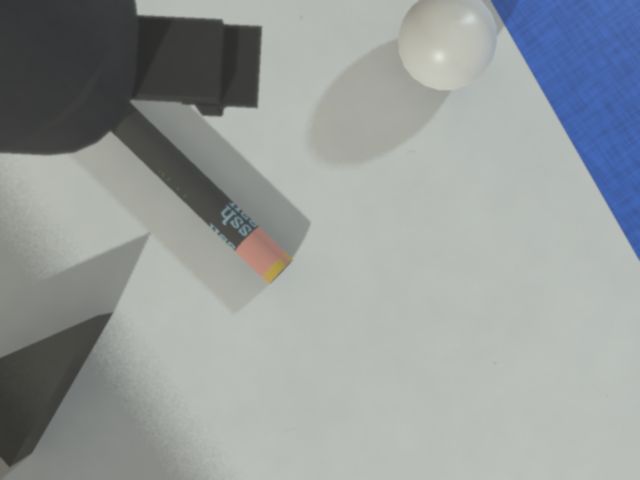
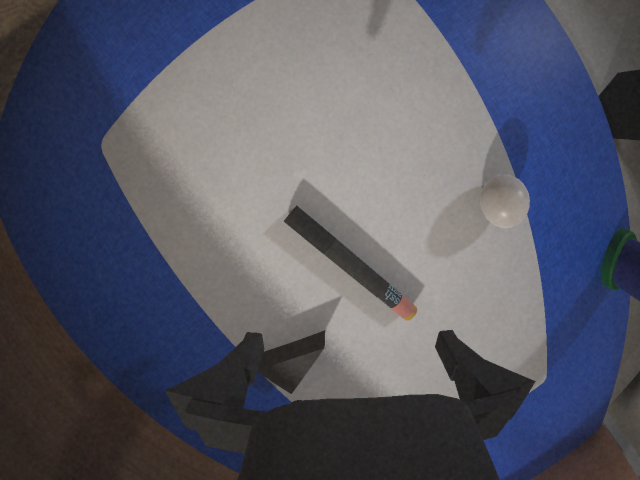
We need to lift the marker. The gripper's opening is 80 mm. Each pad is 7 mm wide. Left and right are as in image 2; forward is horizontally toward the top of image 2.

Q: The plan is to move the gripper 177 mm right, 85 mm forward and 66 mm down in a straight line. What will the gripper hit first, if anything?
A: Nothing
